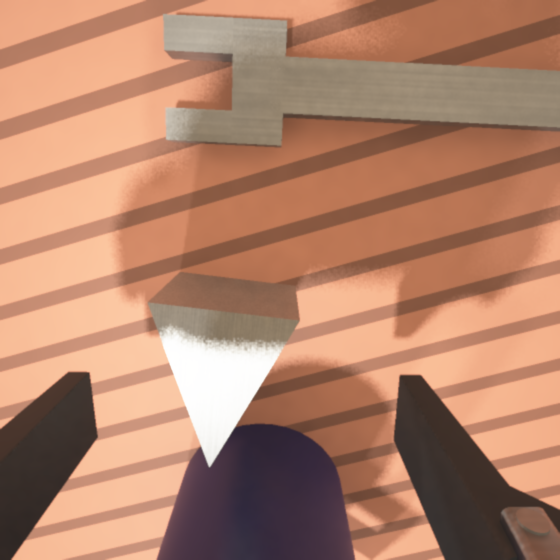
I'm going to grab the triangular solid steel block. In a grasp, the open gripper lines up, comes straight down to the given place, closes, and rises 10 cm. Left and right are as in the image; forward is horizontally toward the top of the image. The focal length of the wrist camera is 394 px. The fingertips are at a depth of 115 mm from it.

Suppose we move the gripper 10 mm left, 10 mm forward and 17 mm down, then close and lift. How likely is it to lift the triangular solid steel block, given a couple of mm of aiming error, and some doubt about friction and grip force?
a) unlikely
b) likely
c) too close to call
b

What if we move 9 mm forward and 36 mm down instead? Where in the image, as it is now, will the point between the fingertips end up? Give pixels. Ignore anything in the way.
[253, 330]

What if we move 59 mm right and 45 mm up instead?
[546, 547]

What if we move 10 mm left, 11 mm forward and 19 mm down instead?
[220, 344]

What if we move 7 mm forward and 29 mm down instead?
[251, 343]

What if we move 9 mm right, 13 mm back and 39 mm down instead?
[276, 379]

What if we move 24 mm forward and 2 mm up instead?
[242, 334]

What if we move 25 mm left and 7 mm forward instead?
[158, 385]
